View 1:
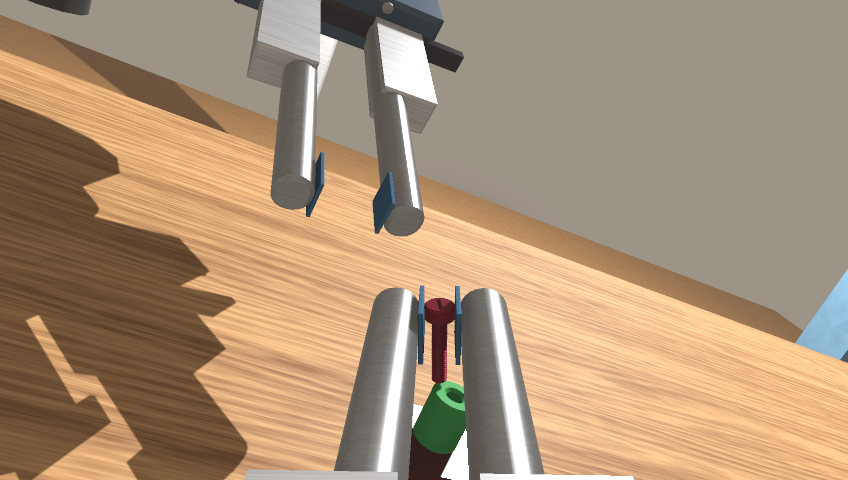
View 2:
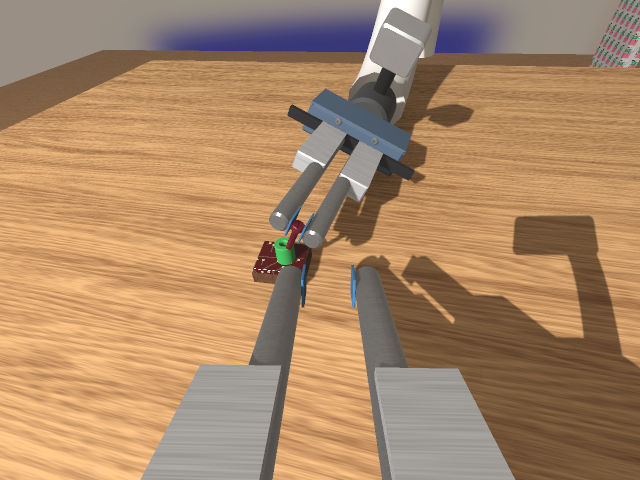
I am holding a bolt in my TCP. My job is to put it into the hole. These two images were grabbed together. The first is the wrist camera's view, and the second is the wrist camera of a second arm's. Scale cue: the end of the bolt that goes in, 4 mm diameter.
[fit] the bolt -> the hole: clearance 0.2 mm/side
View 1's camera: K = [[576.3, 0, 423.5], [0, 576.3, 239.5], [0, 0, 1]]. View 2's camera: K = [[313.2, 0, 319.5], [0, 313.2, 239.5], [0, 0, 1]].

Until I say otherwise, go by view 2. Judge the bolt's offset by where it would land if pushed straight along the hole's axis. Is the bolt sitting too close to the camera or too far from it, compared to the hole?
Too close
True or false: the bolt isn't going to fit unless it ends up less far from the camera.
False
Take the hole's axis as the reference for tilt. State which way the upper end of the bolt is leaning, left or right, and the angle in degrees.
Right, 21 degrees
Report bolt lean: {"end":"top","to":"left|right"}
{"end":"top","to":"right"}
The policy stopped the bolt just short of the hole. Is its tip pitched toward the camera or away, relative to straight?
Its tip is pitched away from the camera.
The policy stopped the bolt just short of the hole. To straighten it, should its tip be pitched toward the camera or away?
Its tip should be pitched toward the camera.
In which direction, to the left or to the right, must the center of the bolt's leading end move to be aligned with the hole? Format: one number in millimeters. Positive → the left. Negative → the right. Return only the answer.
+3
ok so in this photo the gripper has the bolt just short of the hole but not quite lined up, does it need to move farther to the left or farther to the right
farther to the left
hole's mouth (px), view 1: (455, 395)
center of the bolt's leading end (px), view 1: (439, 379)
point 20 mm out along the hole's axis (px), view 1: (488, 330)
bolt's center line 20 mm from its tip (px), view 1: (439, 310)
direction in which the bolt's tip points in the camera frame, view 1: [0.00, 0.93, 0.36]
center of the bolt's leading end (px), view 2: (288, 247)
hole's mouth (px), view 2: (283, 243)
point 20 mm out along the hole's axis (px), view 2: (279, 218)
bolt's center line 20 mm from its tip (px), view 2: (297, 226)
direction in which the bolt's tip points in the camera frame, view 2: [-0.34, 0.62, 0.71]
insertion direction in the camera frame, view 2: [0.04, 0.72, 0.69]
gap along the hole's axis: 1 mm
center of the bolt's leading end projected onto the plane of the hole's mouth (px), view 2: (288, 248)
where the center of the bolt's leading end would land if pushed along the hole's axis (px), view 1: (437, 381)
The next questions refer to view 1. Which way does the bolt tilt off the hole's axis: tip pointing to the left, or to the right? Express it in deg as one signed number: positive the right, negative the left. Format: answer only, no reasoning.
+21
